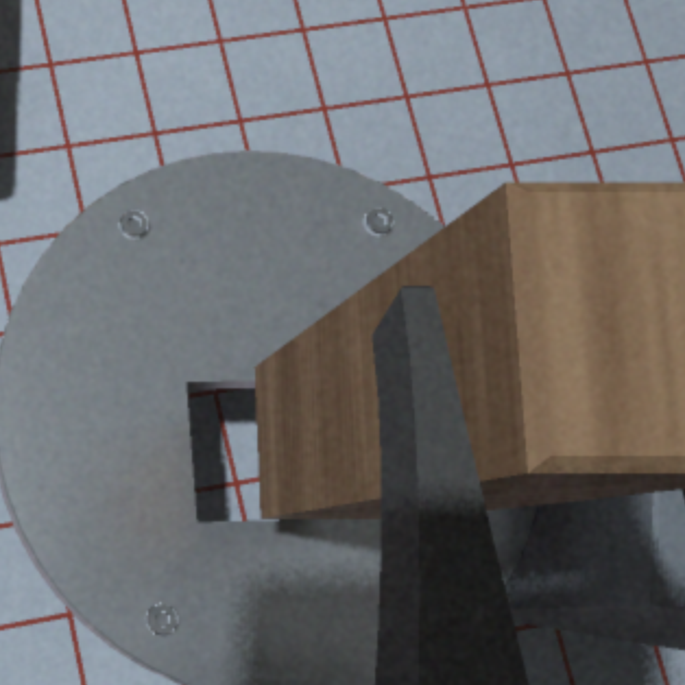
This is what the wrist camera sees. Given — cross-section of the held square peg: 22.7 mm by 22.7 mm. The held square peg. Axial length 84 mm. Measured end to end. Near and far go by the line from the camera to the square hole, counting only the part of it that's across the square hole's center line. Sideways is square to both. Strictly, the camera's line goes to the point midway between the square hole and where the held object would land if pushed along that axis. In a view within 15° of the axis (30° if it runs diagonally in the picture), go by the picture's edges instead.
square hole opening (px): [260, 449]
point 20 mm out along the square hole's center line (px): [302, 428]
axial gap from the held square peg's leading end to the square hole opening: 20 mm
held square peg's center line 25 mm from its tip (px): [391, 421]
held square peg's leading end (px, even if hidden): [331, 442]
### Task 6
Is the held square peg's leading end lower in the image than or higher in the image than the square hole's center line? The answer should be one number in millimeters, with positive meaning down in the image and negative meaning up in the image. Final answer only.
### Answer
4
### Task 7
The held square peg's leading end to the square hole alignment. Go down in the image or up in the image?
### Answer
up
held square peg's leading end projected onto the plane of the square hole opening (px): [286, 462]
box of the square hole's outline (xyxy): [186, 378, 337, 522]
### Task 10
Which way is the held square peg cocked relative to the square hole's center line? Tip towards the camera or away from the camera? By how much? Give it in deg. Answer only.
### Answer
5° away
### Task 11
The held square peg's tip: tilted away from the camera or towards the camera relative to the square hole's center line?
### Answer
away
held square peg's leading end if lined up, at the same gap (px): [302, 428]
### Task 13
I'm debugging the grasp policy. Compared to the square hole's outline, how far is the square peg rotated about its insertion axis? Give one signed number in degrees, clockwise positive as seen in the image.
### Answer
2°
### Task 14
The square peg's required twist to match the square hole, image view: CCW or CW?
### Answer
CCW
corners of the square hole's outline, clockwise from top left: [186, 382], [322, 378], [337, 517], [197, 522]
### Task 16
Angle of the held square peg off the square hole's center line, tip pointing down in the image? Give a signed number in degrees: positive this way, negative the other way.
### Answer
-1
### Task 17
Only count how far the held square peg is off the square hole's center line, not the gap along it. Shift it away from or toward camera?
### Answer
Toward
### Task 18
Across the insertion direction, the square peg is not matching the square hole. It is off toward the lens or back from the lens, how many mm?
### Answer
Back from the lens, 3 mm.
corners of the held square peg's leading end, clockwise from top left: [260, 376], [395, 376], [403, 510], [266, 510]
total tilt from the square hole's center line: 5°
